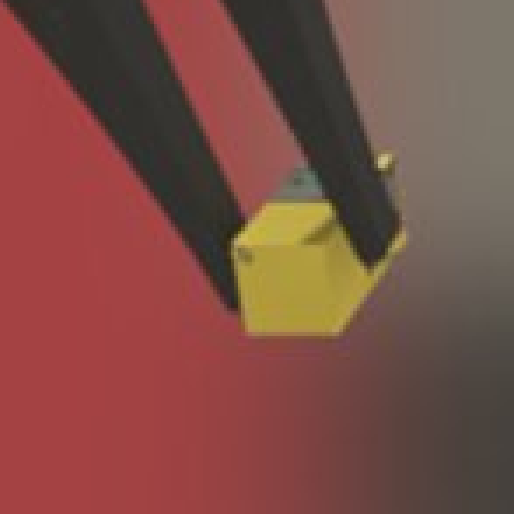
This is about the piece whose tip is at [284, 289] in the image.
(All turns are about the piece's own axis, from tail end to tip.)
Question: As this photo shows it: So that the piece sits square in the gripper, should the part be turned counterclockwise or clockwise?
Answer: counterclockwise
